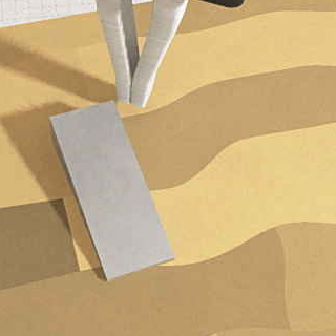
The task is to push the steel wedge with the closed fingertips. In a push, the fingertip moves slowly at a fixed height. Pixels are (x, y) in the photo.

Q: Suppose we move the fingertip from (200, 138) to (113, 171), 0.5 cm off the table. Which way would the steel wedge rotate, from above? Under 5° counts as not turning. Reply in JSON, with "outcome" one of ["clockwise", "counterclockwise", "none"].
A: {"outcome": "none"}
